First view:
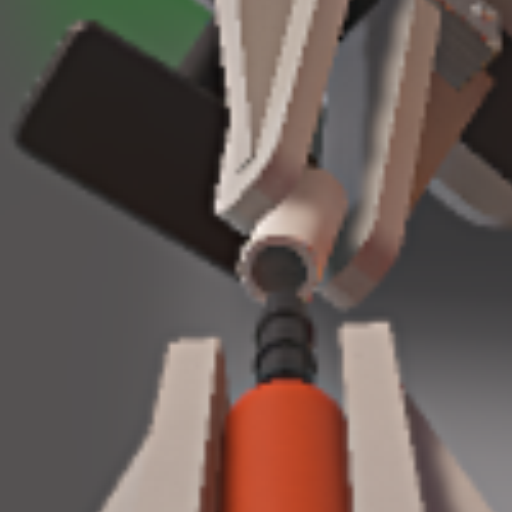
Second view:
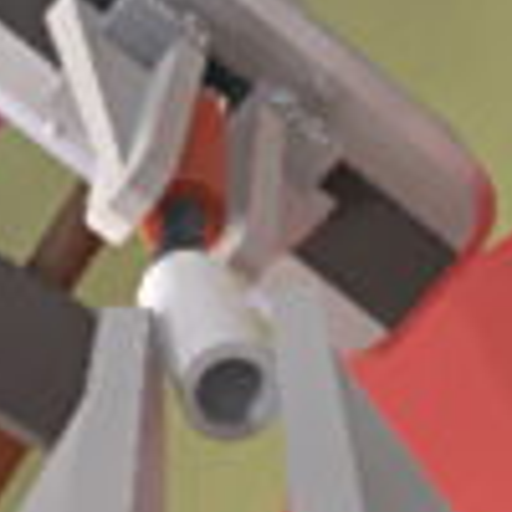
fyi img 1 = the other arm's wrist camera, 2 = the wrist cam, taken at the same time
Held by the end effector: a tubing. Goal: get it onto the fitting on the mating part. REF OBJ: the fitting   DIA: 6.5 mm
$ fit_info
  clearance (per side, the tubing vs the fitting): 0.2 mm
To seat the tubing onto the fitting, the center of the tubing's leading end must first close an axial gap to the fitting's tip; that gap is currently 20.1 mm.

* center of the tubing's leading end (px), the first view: [278, 271]
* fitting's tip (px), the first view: [284, 311]
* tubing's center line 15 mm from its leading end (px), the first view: [296, 233]
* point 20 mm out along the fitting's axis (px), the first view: [284, 242]
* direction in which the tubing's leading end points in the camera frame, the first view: [-0.17, 0.38, -0.91]
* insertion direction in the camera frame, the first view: [-0.01, 0.44, -0.90]
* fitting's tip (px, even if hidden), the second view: [177, 275]
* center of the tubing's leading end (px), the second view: [186, 294]
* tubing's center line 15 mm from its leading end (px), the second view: [208, 340]
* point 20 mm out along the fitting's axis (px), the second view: [172, 325]
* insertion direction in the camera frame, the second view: [0.01, -0.29, 0.96]
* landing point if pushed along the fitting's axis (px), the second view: [190, 246]
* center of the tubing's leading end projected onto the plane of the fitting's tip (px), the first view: [278, 343]
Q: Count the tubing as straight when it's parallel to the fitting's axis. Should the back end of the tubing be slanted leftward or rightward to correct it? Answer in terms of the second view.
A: It should be slanted leftward.
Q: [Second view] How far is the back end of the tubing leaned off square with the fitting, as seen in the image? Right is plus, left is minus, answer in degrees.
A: 9.6°
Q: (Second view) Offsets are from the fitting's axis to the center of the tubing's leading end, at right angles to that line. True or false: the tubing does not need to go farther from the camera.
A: False
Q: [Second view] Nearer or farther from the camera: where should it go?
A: farther
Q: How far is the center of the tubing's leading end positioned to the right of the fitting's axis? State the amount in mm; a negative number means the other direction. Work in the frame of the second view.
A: +1.2
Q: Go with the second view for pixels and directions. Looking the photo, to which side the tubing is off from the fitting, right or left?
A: Right
